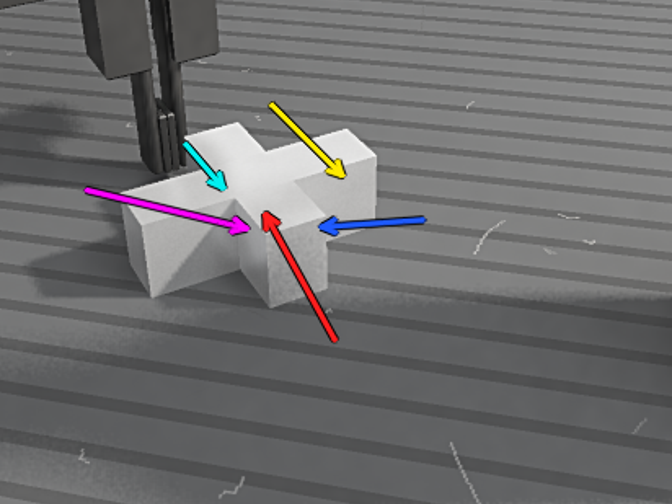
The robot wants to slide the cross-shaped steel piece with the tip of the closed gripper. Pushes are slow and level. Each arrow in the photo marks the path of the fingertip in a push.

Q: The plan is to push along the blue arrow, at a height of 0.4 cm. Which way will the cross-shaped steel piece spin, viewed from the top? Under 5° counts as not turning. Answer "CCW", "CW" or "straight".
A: CCW
